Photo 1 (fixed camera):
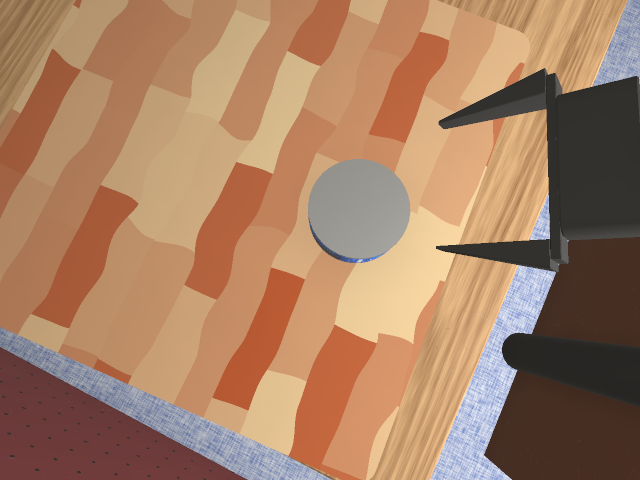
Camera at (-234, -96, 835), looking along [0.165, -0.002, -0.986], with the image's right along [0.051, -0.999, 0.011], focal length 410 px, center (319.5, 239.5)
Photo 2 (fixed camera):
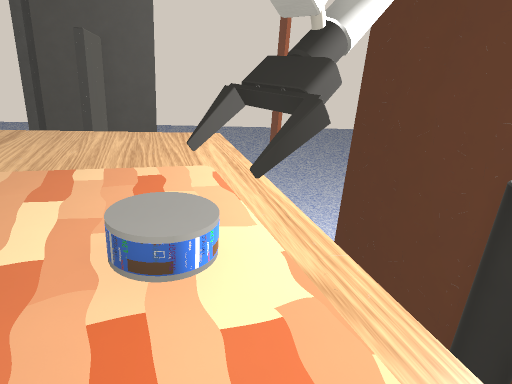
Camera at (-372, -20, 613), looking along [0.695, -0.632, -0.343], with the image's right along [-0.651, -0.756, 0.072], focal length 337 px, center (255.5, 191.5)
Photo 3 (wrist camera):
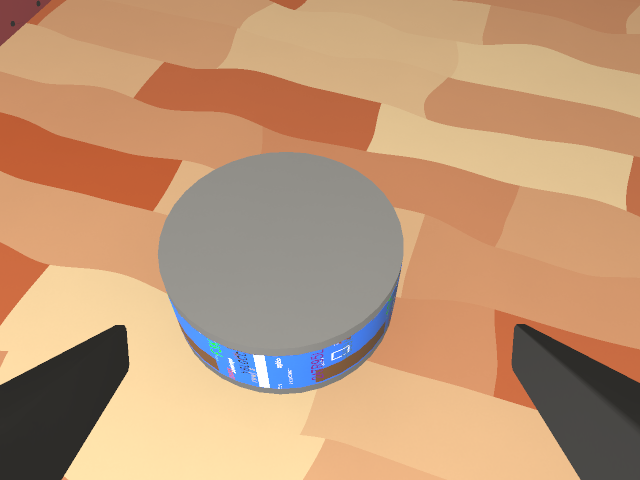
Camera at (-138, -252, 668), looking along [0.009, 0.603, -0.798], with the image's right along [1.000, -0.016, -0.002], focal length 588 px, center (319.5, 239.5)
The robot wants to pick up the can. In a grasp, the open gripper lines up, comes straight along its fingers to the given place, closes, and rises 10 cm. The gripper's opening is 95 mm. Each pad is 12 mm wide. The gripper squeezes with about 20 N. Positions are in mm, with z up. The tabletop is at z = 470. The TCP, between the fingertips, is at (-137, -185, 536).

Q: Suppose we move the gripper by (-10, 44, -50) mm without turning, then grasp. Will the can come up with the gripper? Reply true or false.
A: true

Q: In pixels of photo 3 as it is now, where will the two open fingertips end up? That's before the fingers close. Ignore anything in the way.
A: (158, 298) and (422, 298)

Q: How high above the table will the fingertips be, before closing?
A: 16 mm
